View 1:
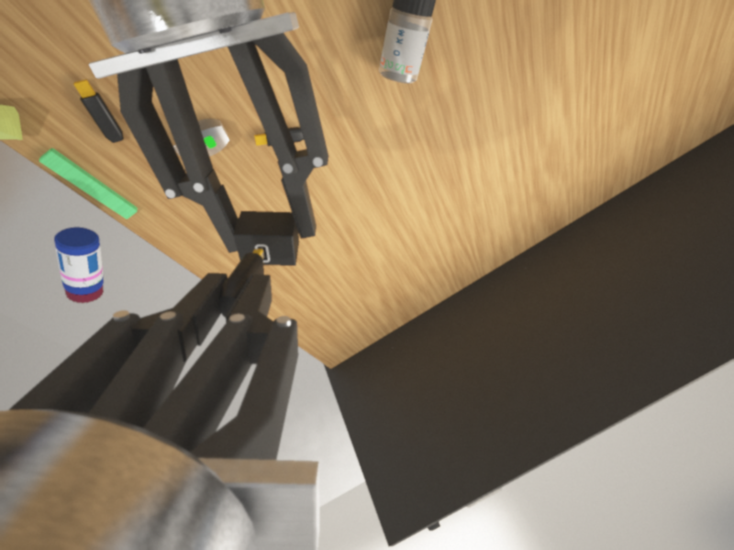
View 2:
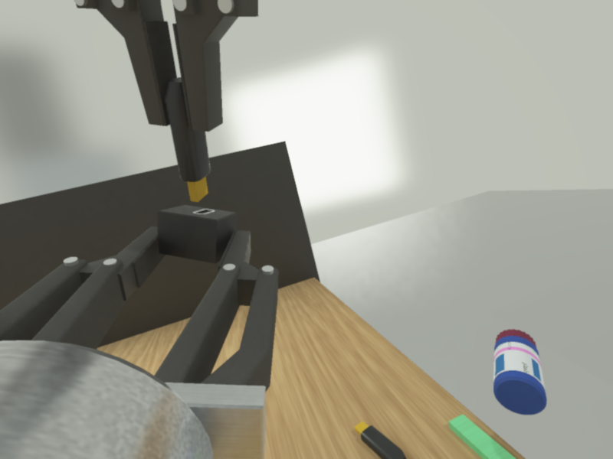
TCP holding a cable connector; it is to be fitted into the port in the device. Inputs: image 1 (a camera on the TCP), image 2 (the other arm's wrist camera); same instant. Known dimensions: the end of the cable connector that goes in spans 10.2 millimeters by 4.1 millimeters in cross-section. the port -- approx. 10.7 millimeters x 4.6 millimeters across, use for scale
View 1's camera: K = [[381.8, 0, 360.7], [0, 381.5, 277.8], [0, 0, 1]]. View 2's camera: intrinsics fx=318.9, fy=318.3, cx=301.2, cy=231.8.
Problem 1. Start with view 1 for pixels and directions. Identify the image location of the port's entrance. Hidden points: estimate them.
x=262, y=253

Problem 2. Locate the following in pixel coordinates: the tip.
x=259, y=257

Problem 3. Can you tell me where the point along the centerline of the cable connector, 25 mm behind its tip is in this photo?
x=246, y=278

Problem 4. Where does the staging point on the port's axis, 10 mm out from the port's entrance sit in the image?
x=259, y=266

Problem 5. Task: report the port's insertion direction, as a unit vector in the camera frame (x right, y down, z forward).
[-0.02, -0.73, 0.68]

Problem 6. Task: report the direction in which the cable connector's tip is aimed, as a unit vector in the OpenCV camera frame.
[-0.01, -0.43, 0.90]

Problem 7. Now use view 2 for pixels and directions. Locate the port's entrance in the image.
x=204, y=211

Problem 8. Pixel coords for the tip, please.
x=199, y=196

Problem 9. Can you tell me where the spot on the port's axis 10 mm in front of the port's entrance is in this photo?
x=204, y=191

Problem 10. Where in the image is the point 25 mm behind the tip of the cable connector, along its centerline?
x=191, y=145

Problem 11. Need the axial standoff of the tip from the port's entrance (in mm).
7.8

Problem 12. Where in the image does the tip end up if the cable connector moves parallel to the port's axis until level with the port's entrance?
x=199, y=213

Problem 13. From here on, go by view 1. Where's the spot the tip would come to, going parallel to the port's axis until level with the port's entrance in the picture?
x=261, y=247

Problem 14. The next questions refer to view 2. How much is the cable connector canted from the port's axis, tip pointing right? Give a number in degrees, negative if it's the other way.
8.9

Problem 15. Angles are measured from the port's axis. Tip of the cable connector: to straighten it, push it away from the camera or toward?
Toward

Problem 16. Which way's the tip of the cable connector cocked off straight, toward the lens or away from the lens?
Away

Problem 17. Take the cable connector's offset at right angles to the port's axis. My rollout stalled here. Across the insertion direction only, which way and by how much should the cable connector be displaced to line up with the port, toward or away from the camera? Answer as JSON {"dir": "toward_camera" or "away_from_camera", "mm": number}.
{"dir": "away_from_camera", "mm": 3.7}

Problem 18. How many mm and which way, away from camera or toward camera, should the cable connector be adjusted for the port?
3.7 mm away from the camera.

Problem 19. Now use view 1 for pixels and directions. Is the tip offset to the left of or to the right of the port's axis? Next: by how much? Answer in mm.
1.2 mm left

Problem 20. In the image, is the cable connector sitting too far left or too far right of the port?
Left
